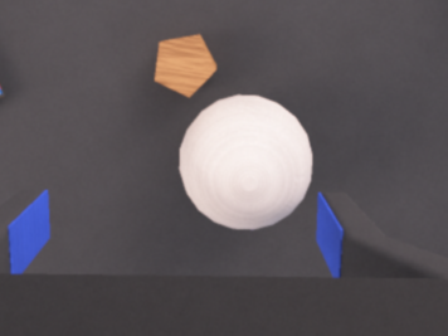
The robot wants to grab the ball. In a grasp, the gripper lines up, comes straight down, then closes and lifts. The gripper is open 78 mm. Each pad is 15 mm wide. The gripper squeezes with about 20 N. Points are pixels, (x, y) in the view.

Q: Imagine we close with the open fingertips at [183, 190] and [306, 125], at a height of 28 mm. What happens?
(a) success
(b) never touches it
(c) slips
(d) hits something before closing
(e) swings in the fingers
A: a
